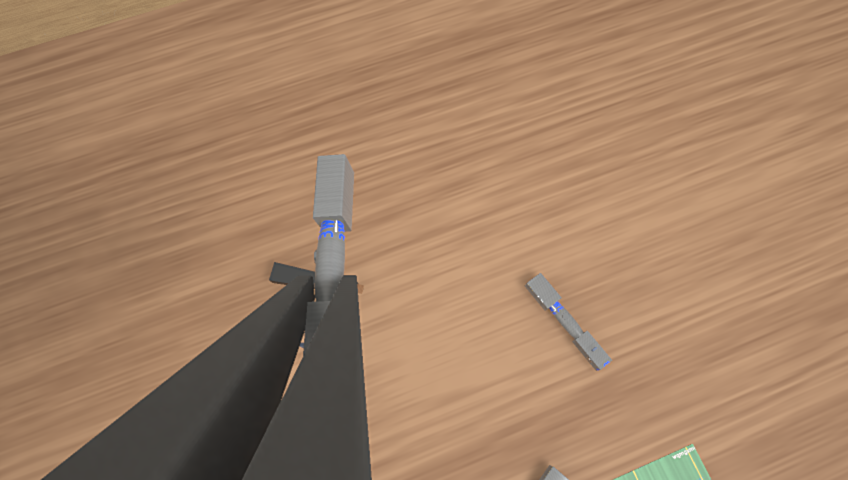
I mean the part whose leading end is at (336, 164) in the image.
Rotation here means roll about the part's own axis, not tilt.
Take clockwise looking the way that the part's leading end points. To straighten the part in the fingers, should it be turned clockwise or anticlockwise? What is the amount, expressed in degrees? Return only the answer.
6 degrees clockwise
